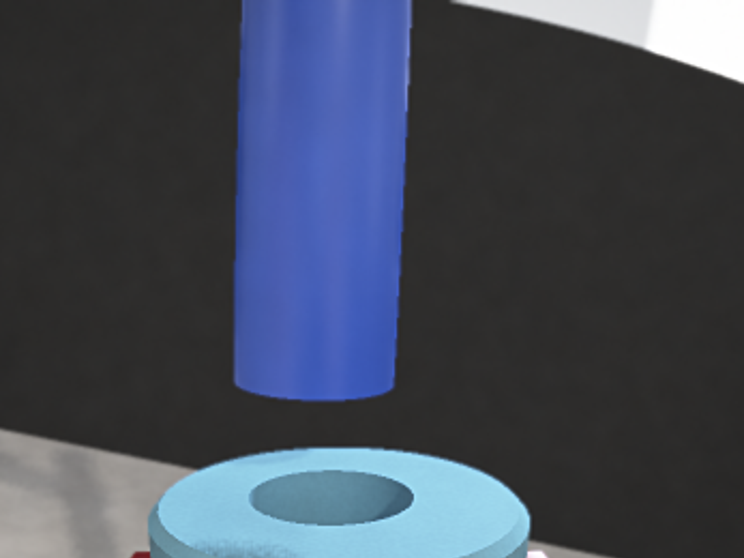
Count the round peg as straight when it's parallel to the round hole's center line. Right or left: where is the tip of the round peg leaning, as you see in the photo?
left
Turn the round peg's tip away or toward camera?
toward
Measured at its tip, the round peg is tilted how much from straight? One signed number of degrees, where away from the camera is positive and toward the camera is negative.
+2°
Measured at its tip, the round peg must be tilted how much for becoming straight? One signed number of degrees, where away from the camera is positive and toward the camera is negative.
-2°
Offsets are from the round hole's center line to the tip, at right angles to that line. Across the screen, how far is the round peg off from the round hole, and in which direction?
3 mm to the left
